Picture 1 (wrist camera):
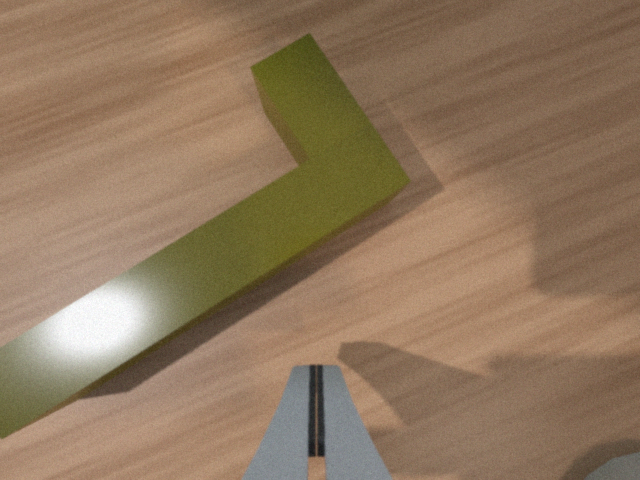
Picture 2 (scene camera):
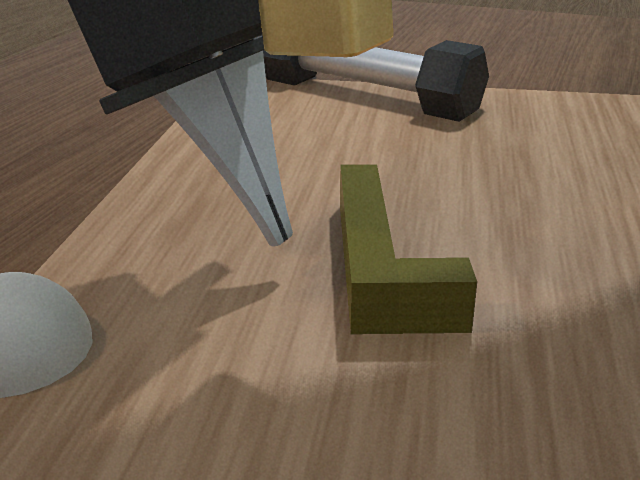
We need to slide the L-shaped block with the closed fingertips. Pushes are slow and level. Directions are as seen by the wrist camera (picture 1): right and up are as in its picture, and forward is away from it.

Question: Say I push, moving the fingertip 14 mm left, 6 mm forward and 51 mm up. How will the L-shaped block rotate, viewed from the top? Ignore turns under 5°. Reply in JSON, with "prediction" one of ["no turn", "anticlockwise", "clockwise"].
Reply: {"prediction": "anticlockwise"}

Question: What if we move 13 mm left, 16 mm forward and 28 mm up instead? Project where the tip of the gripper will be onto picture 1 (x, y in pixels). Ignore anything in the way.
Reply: (272, 256)

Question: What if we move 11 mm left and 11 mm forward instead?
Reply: (278, 356)

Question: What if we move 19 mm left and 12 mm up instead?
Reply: (242, 324)

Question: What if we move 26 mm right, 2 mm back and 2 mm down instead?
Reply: (422, 383)
